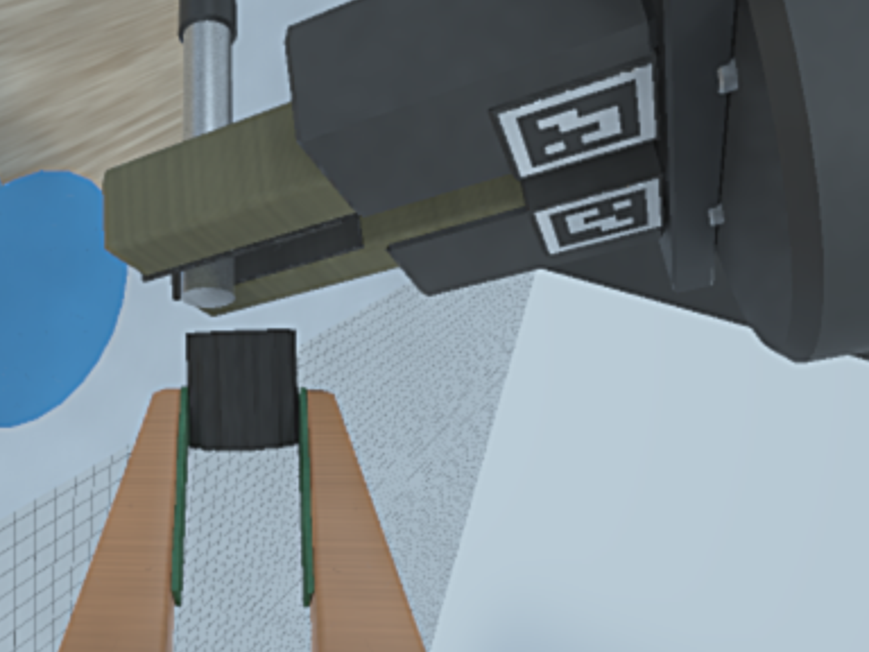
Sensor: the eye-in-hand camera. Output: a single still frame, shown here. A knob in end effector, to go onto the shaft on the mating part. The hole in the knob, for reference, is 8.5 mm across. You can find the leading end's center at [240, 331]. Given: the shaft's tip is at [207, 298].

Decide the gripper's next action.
Tilt the knob's back end 18° towards the camera, pivoting on its leading end. Move the knob 5 mm left. Then push it straight on.
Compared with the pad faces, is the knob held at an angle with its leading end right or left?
left
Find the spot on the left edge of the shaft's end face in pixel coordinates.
[180, 298]
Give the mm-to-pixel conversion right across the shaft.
6.7
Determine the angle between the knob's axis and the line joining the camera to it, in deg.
88°
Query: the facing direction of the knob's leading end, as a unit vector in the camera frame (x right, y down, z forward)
[-0.04, -1.00, 0.01]
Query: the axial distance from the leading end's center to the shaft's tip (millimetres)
5 mm
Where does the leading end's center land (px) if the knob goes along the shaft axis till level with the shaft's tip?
[239, 297]
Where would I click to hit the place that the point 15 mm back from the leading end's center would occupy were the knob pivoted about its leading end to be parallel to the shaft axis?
[241, 430]
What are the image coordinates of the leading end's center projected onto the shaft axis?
[207, 331]
